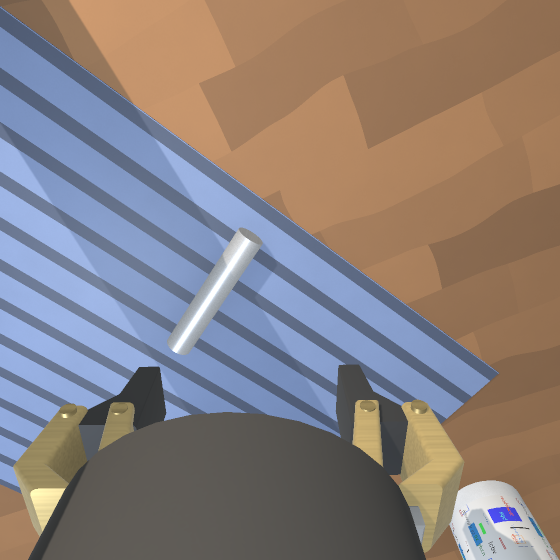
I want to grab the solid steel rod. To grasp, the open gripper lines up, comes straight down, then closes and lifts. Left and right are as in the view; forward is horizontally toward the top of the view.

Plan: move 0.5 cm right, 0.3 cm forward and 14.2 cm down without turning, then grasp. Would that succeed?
No
